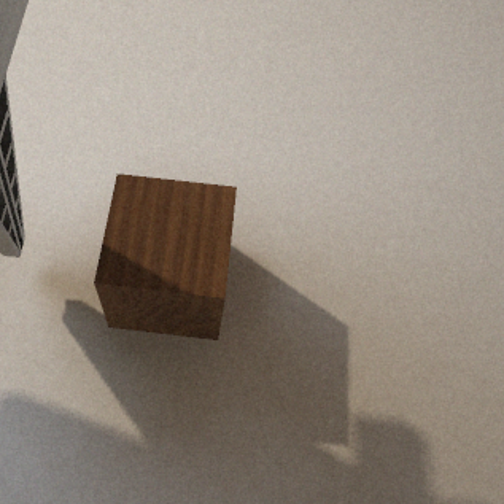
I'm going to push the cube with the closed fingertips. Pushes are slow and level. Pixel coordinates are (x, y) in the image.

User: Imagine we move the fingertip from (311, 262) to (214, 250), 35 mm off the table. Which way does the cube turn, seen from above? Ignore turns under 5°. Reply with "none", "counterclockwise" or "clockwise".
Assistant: none
